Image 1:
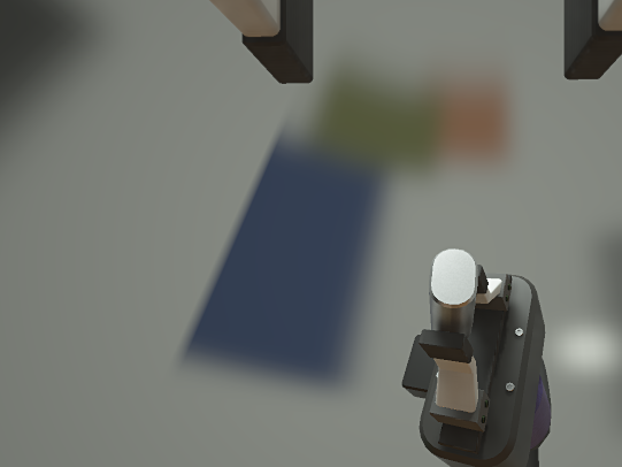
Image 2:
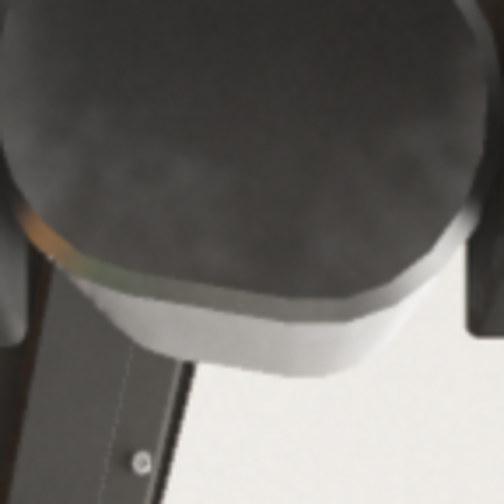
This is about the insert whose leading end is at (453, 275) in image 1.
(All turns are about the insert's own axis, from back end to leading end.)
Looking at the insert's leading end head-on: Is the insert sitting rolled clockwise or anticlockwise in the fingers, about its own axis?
Anticlockwise
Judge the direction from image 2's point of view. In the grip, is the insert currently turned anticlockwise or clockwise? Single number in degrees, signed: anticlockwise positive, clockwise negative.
-10.0
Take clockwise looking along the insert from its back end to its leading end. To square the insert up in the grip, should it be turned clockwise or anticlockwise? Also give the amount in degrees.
Anticlockwise, 10.0 deg
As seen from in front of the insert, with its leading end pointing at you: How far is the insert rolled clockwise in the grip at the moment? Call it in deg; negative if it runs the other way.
-10.0
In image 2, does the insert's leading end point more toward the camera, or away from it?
Away
